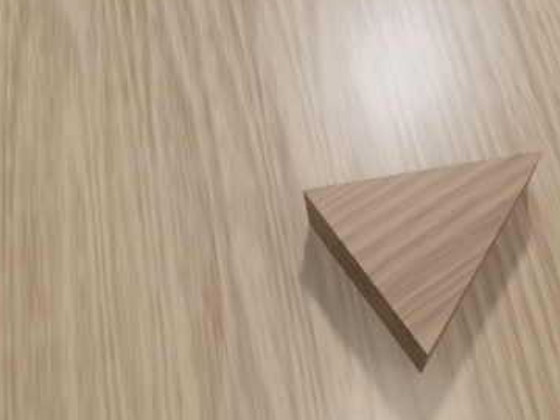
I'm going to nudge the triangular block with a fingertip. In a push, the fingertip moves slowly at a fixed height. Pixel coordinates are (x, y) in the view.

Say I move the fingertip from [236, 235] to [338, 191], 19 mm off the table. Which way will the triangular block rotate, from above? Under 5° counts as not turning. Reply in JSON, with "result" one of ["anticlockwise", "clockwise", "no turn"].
{"result": "clockwise"}
